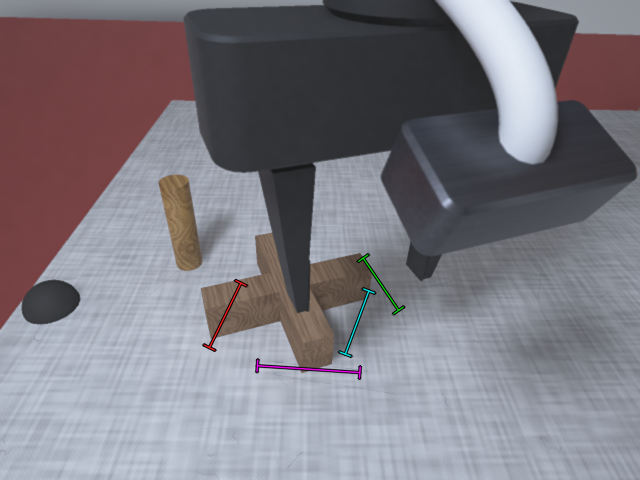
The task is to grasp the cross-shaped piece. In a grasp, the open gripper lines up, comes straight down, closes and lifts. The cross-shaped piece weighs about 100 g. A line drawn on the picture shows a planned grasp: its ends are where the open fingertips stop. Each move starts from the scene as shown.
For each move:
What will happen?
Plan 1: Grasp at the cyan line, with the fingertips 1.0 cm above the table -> A finger hits the cross-shaped piece on the way in.
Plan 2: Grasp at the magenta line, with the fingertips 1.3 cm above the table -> It slips out as the fingers close.
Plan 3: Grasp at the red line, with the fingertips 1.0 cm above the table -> It's held firmly, and lifts cleanly.
